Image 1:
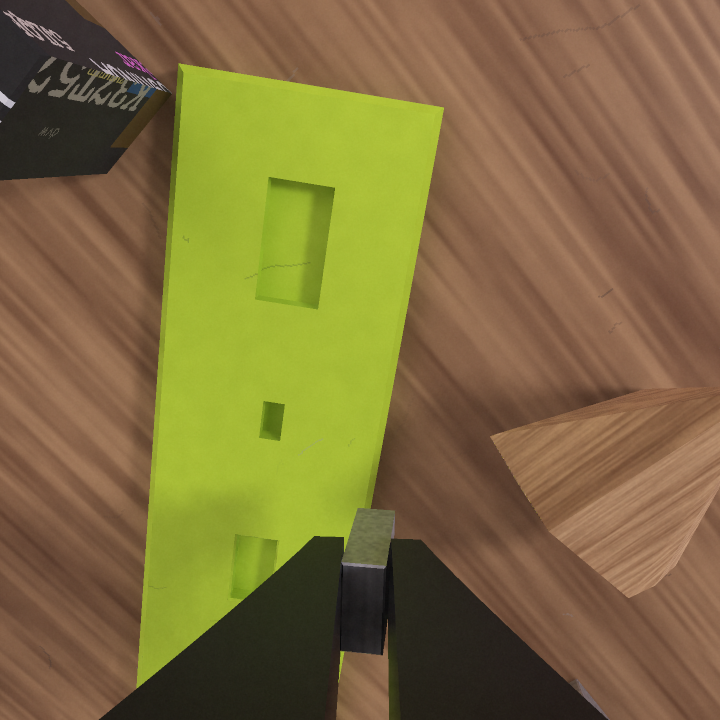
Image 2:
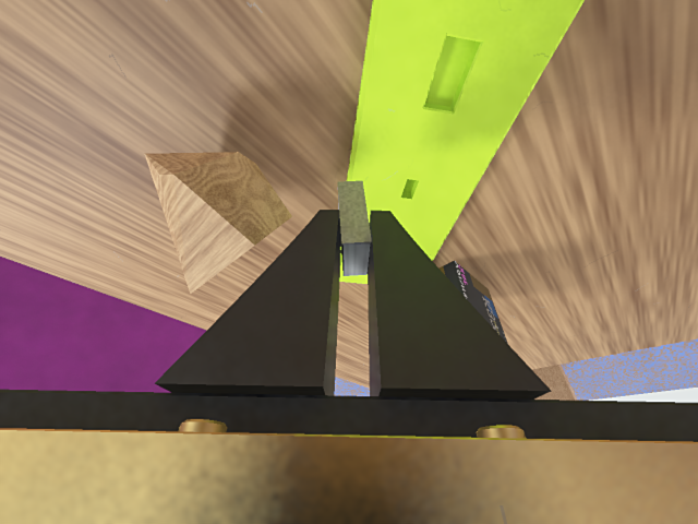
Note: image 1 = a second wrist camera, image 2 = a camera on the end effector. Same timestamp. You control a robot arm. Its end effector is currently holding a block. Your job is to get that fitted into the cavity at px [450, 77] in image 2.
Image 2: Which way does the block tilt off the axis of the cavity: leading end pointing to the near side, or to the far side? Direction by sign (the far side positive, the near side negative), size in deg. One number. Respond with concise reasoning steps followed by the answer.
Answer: Leading end at (350, 200)
20 mm back along its center line: (355, 258)
If it were straight, that would be at (348, 252)
The difference has a component of 8.1 px to the far side
At about 2.83 px/mm, that's 8.1 / 2.83 = 2.9 mm
Its rear end leans asin(2.9 / 20) = 8° that way, so its leading end points to the near side
So: -8
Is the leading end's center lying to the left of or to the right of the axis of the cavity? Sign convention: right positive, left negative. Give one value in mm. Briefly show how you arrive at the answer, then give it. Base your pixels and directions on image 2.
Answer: Leading end at (350, 200), cavity at (450, 77)
Gap along the axis ≈ 24.8 mm
Pushed straight in, it lands at (351, 155)
Its miss has a component of 111.2 px left
Scale that way ≈ 3.31 px/mm
Offset = 111.2 / 3.31 = 33.6 mm
So: -33.6
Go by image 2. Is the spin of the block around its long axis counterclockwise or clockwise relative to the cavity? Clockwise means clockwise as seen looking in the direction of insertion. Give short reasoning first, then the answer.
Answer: Across its leading end, its midline runs from (338, 201) to (361, 199)
Matched to the cavity, that would run from (338, 199) to (361, 201)
So it's rolled about 8° counterclockwise
So: counterclockwise
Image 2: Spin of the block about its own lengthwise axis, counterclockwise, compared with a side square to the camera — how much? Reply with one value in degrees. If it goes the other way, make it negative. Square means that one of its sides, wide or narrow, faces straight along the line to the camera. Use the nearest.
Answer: -4
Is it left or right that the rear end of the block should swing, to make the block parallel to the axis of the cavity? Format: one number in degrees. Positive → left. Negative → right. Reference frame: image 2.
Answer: 3
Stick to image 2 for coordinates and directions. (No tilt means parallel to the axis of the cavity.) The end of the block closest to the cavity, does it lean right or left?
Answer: It leans left.
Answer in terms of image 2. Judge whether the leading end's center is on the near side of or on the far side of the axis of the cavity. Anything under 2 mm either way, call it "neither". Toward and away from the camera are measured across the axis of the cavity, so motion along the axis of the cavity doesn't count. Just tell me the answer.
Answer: far side
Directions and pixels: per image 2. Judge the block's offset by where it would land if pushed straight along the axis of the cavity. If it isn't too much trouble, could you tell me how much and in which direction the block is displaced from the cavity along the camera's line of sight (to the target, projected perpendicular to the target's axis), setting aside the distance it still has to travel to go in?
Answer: 14.0 mm away from the camera
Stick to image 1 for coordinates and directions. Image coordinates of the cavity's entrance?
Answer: (252, 570)
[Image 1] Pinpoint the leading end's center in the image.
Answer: (375, 546)
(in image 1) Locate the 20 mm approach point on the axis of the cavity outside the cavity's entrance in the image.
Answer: (234, 631)
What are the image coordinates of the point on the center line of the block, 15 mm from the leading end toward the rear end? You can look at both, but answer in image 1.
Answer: (366, 589)
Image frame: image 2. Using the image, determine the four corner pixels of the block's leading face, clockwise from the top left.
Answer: (337, 180), (362, 179), (360, 217), (339, 218)
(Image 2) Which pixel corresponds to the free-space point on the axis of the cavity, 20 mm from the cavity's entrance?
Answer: (468, 106)
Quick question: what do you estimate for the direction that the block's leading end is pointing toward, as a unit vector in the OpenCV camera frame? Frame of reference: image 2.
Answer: [-0.08, -0.84, 0.54]
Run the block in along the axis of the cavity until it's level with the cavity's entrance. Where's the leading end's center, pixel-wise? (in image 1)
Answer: (375, 481)
